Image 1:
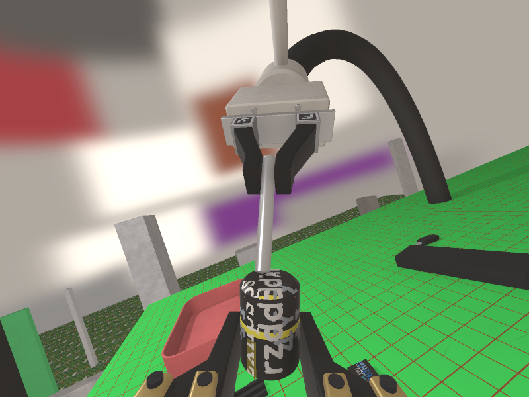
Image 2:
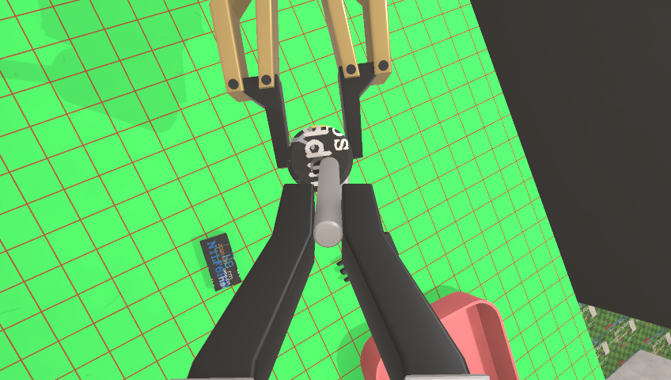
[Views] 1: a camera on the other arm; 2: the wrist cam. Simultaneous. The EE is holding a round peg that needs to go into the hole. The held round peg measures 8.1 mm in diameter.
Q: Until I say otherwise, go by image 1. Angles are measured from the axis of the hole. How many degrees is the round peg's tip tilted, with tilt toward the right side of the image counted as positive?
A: -4°
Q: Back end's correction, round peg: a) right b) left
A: b
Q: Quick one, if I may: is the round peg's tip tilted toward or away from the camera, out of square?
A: Toward
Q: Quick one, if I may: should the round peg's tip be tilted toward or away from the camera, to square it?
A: Away
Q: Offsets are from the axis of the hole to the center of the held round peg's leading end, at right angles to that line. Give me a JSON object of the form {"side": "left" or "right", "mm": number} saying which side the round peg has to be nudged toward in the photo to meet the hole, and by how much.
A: {"side": "right", "mm": 3.9}
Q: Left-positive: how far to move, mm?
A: -3.9 mm
